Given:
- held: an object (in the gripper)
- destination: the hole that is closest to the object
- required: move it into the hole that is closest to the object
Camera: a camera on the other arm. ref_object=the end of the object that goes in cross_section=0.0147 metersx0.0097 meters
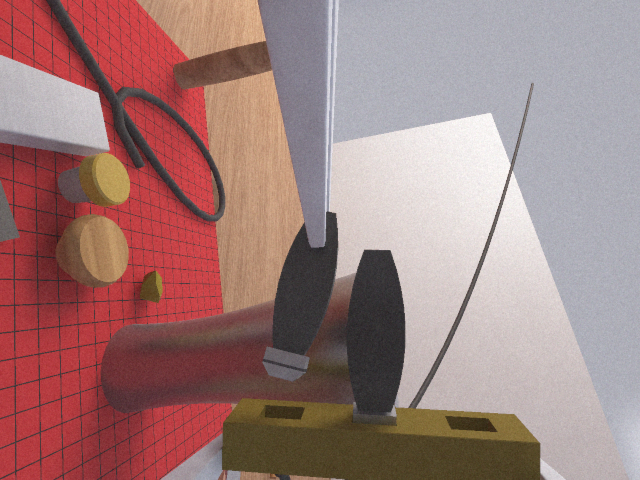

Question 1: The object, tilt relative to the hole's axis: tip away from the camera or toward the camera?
Toward
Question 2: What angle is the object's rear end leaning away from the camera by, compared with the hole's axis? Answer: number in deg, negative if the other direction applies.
+16
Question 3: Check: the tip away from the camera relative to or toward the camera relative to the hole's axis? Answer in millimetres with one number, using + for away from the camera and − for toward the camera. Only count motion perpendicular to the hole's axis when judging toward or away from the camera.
-1.8
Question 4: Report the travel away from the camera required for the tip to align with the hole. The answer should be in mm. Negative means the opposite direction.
+1.8
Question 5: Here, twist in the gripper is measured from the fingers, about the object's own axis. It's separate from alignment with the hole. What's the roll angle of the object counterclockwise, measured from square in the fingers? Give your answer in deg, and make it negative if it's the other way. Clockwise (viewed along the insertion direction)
-4
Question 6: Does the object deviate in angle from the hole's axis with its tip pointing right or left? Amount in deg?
14 degrees left
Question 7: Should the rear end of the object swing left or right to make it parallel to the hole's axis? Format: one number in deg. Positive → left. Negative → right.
+14
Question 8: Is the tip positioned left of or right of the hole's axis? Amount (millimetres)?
0.3 mm left
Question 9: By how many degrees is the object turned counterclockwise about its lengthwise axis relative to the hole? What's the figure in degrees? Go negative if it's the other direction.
0
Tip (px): [282, 378]
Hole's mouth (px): [282, 412]
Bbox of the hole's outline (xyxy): [258, 404, 305, 419]
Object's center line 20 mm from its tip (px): [296, 322]
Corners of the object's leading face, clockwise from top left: [269, 375], [272, 375], [294, 381], [292, 381]
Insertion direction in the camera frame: [-0.02, 1.00, -0.01]
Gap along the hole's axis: 12.8 mm
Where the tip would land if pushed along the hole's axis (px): [281, 414]
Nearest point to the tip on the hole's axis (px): [283, 376]
